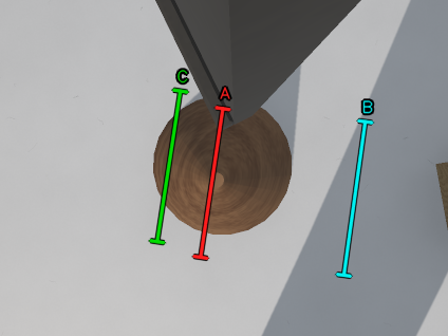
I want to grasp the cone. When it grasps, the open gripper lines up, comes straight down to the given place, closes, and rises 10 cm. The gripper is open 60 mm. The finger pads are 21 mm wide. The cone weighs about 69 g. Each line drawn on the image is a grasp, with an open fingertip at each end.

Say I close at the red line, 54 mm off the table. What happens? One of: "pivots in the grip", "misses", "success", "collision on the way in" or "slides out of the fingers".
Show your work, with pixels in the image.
Open fingertips: (200, 257) and (222, 108)
Way in: clear.
The fingers overlap it by 24 mm from their tips.
Width at the pads: 24 mm
Once gripped, the pads press on it about 25° from head-on.
Weight: about 69 g
Center of mass: (221, 167), 1 mm horizontally from the middle of where it's gripped
The pads can hold that.
Answer: success
